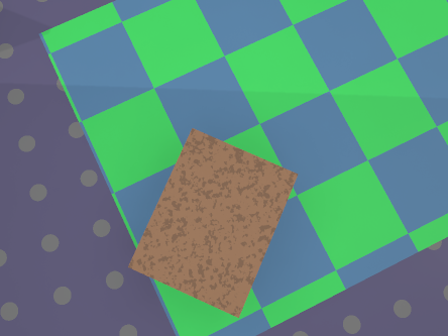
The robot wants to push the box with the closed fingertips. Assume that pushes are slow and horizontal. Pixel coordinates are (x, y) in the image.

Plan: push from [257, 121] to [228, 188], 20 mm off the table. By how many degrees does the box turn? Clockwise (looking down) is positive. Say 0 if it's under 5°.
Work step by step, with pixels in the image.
In the image, it goes mostly down.
The center of mass is at [213, 220].
The push's line passes through the center of mass.
Pushing down, through the center of mass, slides it with almost no turn.
Answer: 0
